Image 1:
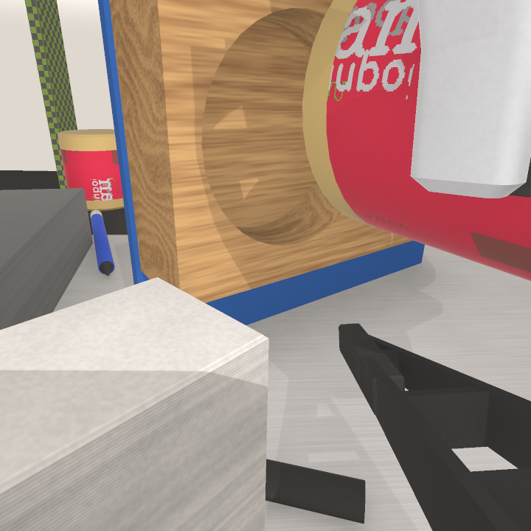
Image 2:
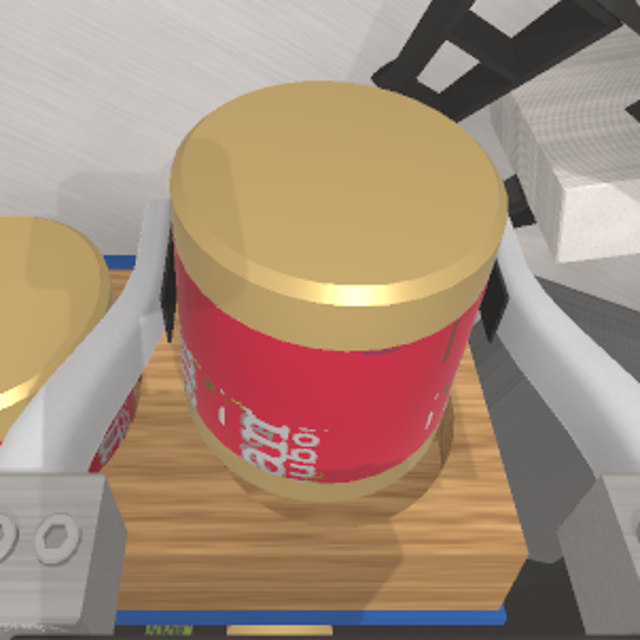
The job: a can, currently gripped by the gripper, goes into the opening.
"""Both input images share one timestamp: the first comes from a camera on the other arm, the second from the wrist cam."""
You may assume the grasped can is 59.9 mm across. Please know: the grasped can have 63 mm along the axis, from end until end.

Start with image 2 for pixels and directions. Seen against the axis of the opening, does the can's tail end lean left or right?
right

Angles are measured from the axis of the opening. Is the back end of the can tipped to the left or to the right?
right

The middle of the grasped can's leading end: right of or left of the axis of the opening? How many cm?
0.5 cm left

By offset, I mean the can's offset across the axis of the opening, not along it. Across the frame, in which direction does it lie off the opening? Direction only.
left

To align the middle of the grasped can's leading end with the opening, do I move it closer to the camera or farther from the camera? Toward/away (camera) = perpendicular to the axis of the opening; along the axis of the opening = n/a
farther

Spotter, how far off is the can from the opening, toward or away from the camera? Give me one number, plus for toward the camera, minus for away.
+11 mm
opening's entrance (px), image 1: [301, 139]
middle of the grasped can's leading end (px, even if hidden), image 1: [392, 102]
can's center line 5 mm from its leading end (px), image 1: [409, 103]
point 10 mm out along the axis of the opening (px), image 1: [324, 142]
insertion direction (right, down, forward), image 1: [-0.58, -0.33, 0.74]
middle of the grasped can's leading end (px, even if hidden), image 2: [312, 373]
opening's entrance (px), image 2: [328, 396]
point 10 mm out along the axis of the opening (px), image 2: [330, 374]
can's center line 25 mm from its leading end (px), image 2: [320, 303]
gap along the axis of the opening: 2.7 cm
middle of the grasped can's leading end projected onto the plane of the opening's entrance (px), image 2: [308, 434]
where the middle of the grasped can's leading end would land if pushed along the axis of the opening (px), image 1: [318, 100]
